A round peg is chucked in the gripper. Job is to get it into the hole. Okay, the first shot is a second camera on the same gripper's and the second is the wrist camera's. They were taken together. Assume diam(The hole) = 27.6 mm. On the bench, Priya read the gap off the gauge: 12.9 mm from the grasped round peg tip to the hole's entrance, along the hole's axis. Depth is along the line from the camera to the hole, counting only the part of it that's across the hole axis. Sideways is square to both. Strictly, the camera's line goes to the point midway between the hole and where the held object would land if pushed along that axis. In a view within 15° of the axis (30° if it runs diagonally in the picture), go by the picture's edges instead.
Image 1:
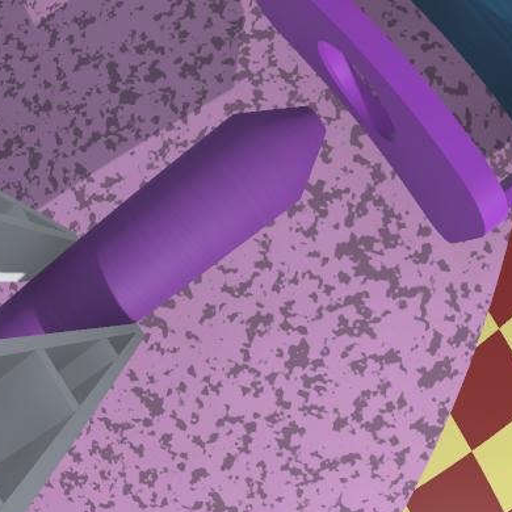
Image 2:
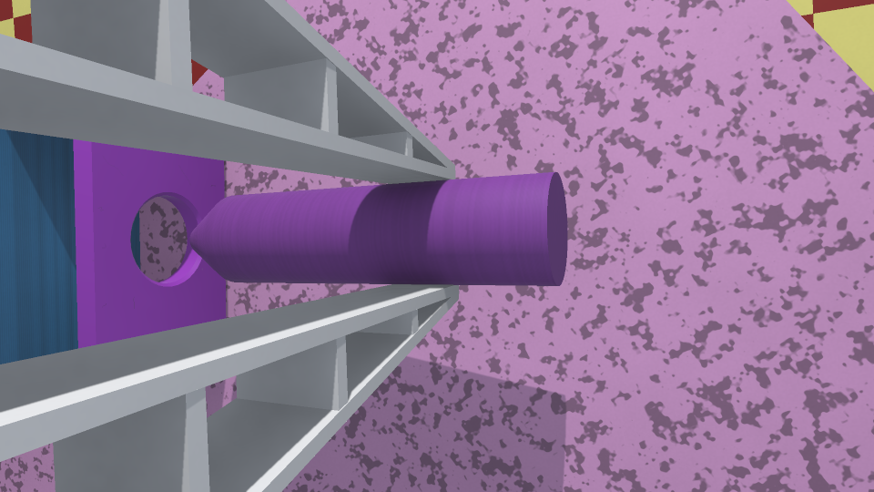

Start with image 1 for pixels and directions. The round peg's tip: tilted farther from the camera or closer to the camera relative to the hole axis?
farther
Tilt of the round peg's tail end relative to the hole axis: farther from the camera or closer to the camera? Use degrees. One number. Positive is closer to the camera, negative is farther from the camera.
6
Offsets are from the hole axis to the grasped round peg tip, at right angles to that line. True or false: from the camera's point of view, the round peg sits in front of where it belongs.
True
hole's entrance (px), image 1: (356, 91)
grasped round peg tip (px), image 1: (315, 119)
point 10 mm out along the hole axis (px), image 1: (325, 114)
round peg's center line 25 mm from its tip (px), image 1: (235, 180)
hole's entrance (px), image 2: (170, 239)
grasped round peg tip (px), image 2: (200, 240)
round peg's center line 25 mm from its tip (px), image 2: (265, 238)
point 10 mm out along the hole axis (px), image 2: (196, 239)
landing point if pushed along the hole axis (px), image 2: (166, 239)
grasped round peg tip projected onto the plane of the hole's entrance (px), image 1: (356, 88)
